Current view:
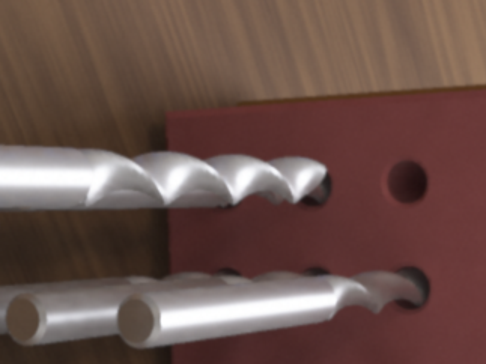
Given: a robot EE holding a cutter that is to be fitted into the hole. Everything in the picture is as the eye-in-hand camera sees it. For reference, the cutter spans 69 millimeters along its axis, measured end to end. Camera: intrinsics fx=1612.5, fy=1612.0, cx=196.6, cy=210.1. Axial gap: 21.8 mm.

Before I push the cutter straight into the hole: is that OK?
Yes. It's lined up and straight, so slide it straight in.
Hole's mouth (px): (405, 182)
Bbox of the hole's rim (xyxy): [385, 160, 425, 203]
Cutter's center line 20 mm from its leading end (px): (197, 179)
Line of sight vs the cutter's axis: 27.8 degrees
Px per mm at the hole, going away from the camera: 8.6
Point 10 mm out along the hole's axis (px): (363, 181)
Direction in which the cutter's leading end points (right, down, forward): [0.53, -0.01, 0.85]
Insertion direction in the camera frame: [0.53, -0.01, 0.85]
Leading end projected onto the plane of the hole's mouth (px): (405, 181)
